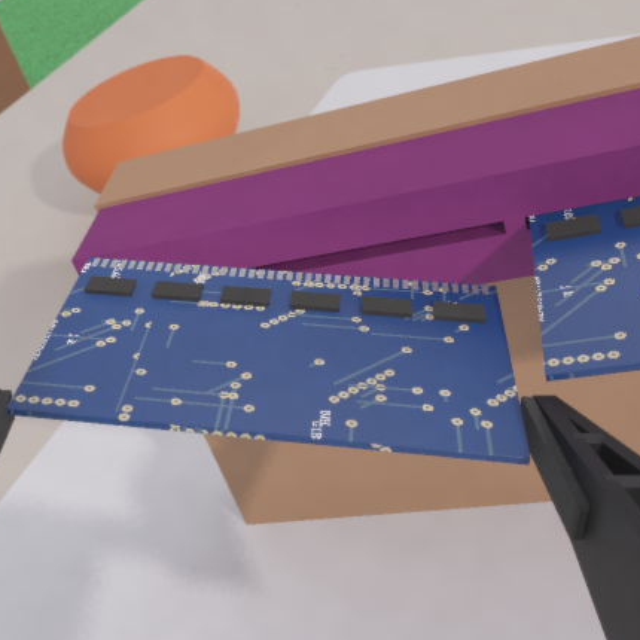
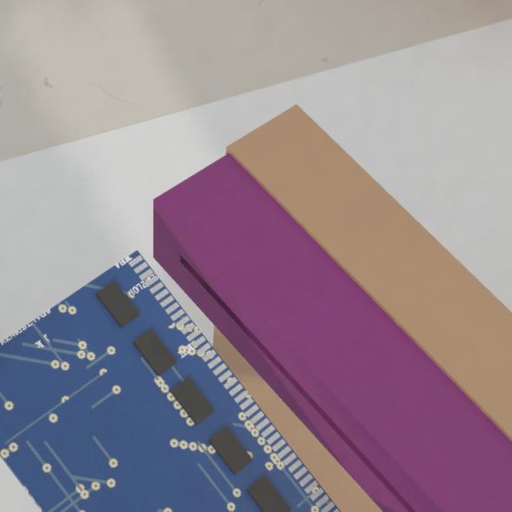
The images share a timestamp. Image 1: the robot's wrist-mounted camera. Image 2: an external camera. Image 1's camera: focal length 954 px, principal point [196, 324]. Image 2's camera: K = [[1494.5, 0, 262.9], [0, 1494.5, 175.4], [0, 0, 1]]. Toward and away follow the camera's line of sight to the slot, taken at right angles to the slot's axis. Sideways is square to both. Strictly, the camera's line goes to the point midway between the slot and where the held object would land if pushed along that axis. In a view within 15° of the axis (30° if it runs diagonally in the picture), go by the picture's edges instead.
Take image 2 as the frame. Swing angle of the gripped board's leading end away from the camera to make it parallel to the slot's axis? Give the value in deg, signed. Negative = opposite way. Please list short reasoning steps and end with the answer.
If it were straight, the gripped board would be seen about 70° from end-on
It's seen about 64° from end-on
Its tail end leans 70 - 64 = 6° toward the camera, so its leading end points away from the camera
Final answer: -6

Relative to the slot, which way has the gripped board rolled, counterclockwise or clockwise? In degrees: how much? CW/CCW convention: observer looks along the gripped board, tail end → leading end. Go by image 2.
Clockwise, 19 deg

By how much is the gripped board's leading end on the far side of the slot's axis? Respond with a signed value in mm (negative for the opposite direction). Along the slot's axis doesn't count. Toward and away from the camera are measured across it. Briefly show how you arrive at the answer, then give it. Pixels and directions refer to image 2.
Image 2: leading end at [249, 396], slot at [292, 380]
Image 1: leading end at [286, 274], slot at [304, 263]
Let g be the gap along the axis, d the offset away from image 2's camera, and s the offset downward in image 2
s ≈ -2.6 mm
In image 2 it looks 10.1 mm out along the axis: 0.93 g + 0.36 d = 10.1
In image 1 it looks 2.9 mm out along the axis: 0.58 g + 0.81 d - 0.09 s = 2.9
Solving: g = 13.3 mm, d = -6.2 mm
Final answer: -6.2

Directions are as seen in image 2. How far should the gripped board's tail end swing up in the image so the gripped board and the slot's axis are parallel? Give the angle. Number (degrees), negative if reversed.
3
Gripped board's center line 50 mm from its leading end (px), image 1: [261, 416]
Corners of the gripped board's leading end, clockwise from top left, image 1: [98, 257], [485, 284], [484, 291], [99, 263]
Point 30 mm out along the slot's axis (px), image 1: [285, 347]
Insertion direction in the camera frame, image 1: [0.21, -0.61, 0.76]
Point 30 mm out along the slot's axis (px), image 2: [193, 450]
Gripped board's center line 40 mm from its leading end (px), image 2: [119, 498]
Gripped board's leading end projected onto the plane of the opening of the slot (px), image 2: [293, 365]
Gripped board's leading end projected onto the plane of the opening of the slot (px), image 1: [294, 240]
